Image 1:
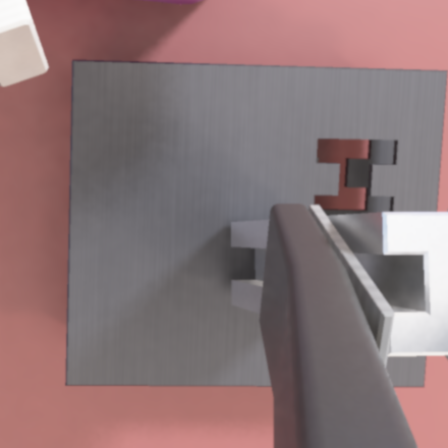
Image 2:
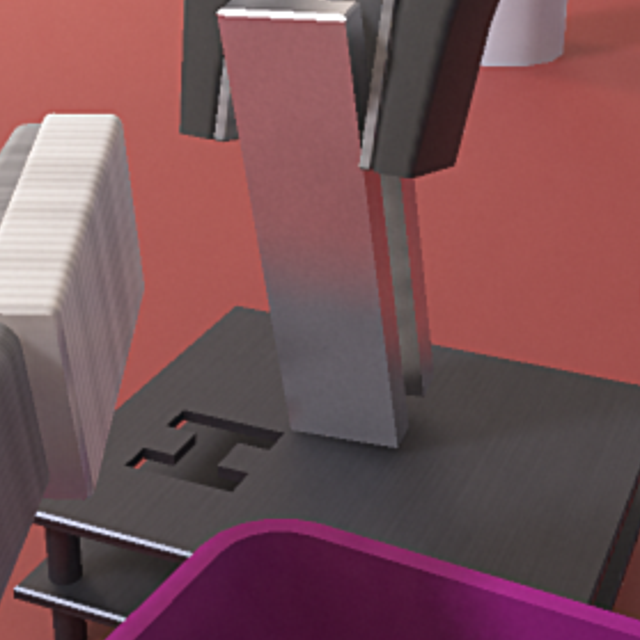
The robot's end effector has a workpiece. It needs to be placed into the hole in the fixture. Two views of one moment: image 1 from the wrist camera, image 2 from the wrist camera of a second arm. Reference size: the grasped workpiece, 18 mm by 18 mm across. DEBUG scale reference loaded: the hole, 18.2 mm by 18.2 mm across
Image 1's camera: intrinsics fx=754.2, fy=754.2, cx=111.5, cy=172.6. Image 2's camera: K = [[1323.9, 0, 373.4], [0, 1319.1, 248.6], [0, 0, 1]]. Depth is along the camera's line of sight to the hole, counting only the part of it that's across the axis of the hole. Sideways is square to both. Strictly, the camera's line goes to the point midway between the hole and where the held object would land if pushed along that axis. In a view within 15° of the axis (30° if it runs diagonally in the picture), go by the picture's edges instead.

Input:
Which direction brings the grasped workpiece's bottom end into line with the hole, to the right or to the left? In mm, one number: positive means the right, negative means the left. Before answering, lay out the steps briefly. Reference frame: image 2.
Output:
Tip at (364, 405), hole at (206, 448)
Gap along the axis ≈ 2.3 mm
Pushed straight in, it lands at (364, 417)
Its miss has a component of 157.6 px to the right
Scale that way ≈ 6.33 px/mm
Offset = 157.6 / 6.33 = 24.9 mm
=> -24.9
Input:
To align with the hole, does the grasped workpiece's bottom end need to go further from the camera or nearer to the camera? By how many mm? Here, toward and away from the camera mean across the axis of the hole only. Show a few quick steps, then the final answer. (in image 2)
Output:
Image 2: tip at (364, 405), hole at (206, 448)
Image 1: tip at (270, 263), hole at (355, 180)
Let g be the gap along the axis, d the offset away from image 2's camera, and s the offset to the right in image 2
s ≈ 24.9 mm
In image 2 it looks 5.7 mm out along the axis: 0.85 g + 0.53 d - 0.04 s = 5.7
In image 1 it looks 23.0 mm across the axis (down is positive): 0.75 d + 0.66 s = 23.0
Solving: g = 2.4 mm, d = 8.8 mm
=> nearer, 8.8 mm
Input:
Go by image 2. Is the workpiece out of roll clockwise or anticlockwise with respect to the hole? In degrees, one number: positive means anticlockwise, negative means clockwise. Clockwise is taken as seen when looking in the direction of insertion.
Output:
1
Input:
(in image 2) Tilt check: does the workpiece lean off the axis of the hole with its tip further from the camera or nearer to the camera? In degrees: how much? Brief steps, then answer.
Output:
If it were straight, the workpiece would be seen about 60° from end-on
It's seen about 51° from end-on
Its rear end leans 60 - 51 = 9° nearer to the camera, so its tip points further from the camera
=> further, 9°
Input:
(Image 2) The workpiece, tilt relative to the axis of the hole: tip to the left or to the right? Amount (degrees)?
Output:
right, 8°
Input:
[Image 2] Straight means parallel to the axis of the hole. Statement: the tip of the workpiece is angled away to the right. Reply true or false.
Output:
true
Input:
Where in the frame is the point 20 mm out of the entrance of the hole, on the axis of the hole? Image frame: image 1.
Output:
(393, 192)
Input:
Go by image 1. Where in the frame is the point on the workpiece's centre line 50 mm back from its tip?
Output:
(375, 274)
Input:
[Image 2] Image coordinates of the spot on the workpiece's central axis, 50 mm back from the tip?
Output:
(326, 131)
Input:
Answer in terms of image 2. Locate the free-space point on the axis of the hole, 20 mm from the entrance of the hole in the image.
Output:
(202, 333)
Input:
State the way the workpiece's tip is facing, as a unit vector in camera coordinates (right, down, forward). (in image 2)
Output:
[0.10, 0.84, 0.53]
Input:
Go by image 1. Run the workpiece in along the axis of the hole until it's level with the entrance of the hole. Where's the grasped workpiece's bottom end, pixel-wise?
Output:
(267, 260)
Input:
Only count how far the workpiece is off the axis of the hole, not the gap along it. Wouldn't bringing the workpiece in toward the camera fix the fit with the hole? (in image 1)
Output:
No
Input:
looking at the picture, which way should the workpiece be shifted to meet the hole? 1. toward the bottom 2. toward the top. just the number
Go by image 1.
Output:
2
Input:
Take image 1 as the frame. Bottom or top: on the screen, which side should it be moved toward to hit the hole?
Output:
top
